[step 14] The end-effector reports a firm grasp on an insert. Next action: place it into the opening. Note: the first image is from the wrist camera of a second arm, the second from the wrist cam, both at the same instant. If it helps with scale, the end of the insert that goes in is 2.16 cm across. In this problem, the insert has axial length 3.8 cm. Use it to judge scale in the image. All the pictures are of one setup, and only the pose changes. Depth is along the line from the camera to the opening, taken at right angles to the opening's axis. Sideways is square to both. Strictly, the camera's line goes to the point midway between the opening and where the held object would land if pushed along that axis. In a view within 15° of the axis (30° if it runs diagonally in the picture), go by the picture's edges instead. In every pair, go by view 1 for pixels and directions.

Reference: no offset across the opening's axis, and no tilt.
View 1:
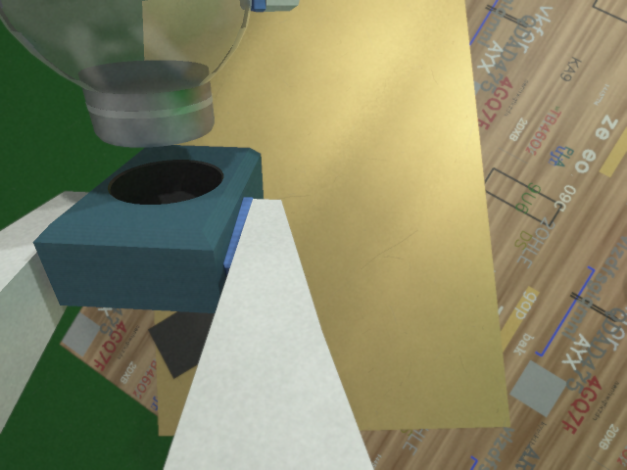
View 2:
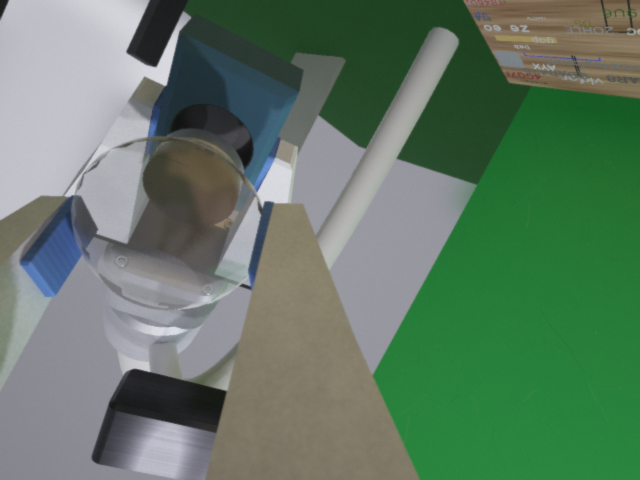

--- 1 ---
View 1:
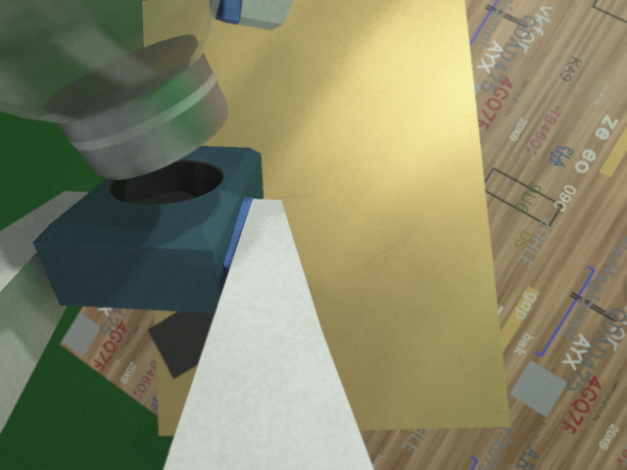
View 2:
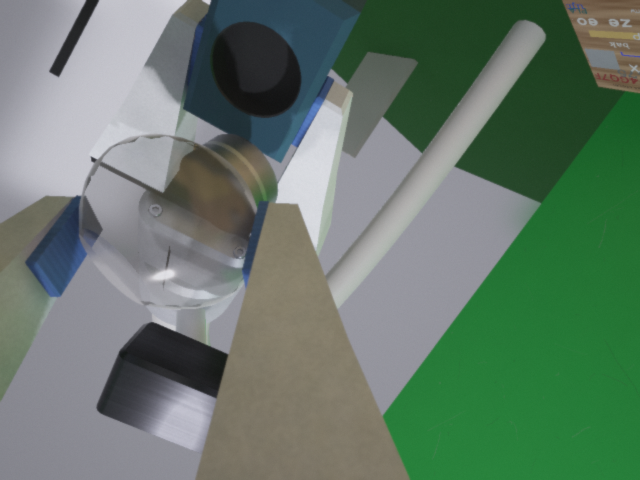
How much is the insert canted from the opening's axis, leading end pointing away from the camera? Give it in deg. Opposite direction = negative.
1

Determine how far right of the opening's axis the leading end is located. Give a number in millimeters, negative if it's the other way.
0.8

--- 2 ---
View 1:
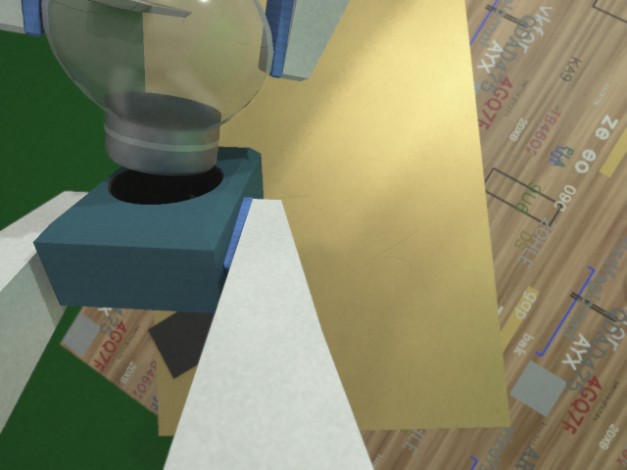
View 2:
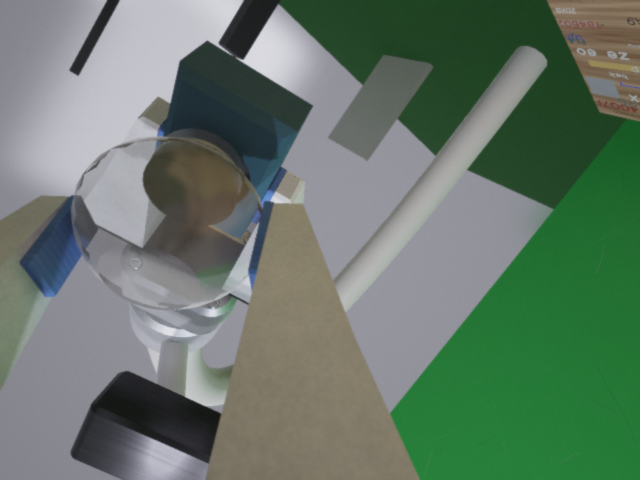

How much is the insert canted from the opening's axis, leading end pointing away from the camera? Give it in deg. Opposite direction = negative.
0

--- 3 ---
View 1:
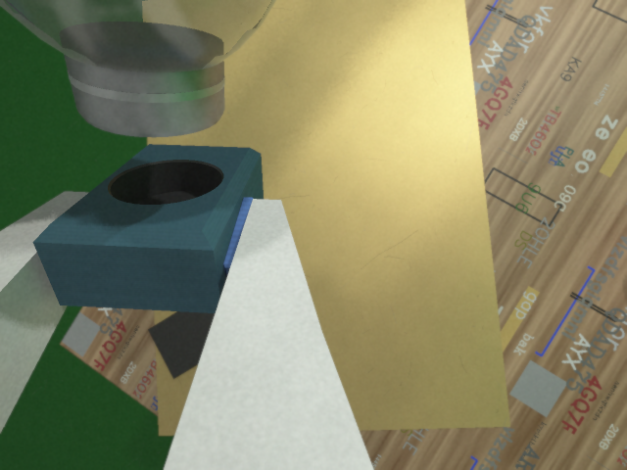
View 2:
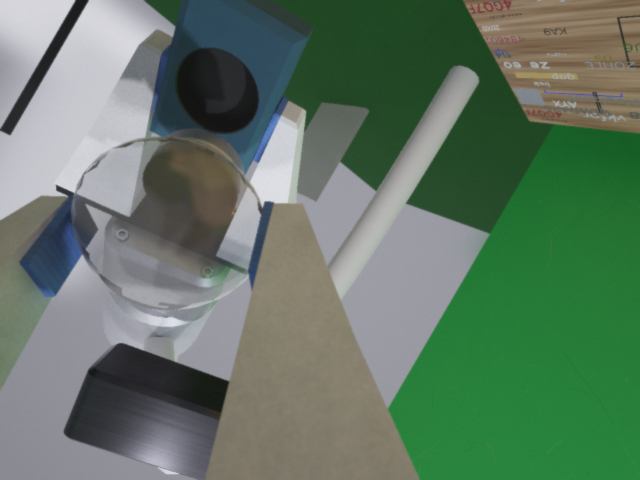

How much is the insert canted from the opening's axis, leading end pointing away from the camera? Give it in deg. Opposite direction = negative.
6

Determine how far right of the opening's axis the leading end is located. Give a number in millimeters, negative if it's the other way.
0.2
